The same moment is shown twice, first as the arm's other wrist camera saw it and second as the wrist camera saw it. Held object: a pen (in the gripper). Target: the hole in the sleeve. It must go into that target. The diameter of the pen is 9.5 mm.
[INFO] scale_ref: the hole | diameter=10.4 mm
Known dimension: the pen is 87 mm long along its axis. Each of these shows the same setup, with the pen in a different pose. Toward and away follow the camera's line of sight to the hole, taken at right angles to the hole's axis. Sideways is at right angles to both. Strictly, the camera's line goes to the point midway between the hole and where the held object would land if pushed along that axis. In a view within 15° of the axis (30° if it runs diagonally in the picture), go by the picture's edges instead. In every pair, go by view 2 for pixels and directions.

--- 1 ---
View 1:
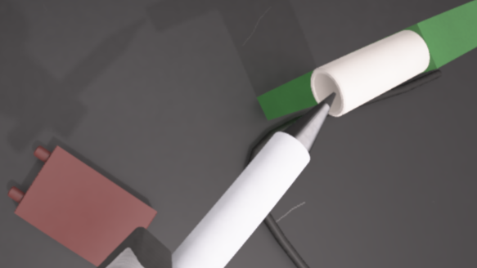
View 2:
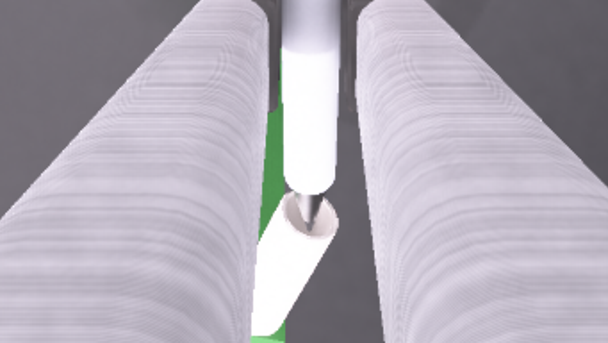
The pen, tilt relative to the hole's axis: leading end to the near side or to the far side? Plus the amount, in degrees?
12° to the far side
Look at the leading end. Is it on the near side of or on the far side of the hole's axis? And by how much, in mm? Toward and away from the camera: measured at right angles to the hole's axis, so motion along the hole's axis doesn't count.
4.4 mm to the near side

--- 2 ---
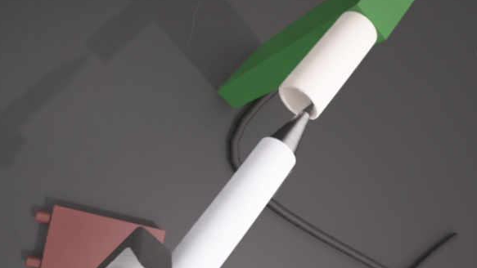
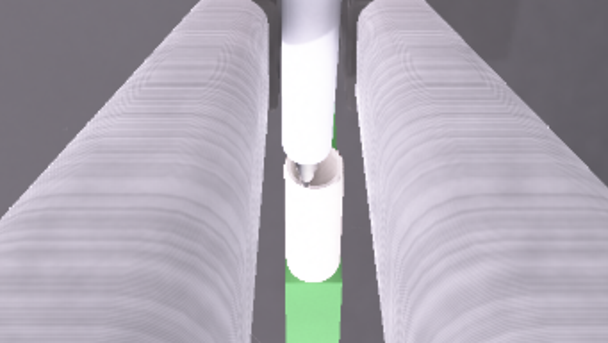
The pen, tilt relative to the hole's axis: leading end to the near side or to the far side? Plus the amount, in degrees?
10° to the far side
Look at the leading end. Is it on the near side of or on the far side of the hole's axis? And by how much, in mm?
5.3 mm to the near side

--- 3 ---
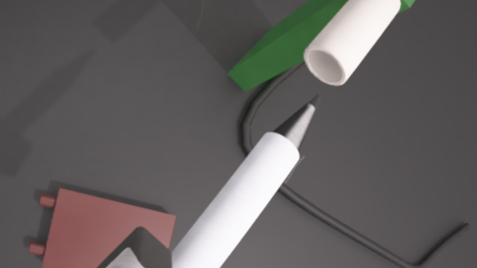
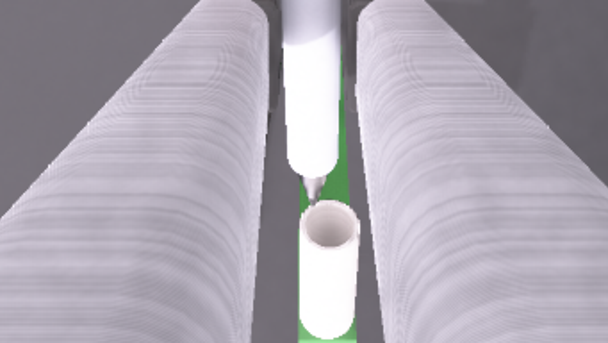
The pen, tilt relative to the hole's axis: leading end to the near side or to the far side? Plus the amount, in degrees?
6° to the far side
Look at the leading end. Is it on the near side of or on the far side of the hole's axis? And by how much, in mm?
0.3 mm to the near side

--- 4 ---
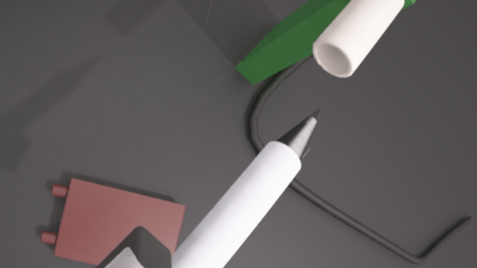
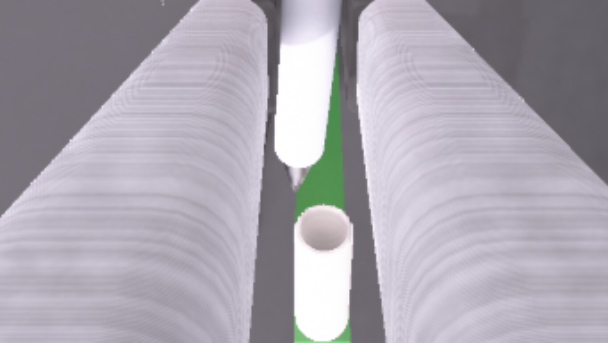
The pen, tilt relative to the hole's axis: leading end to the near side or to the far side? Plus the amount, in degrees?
9° to the far side
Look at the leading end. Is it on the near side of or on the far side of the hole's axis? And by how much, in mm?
0.1 mm to the far side

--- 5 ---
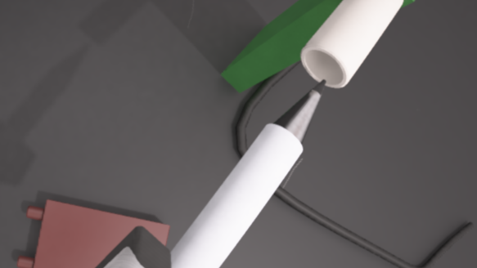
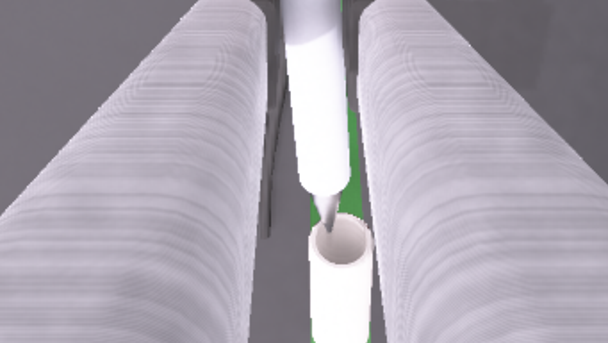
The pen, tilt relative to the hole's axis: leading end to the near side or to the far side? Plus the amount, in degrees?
1° to the near side
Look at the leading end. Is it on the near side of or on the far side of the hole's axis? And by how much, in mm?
0.8 mm to the far side
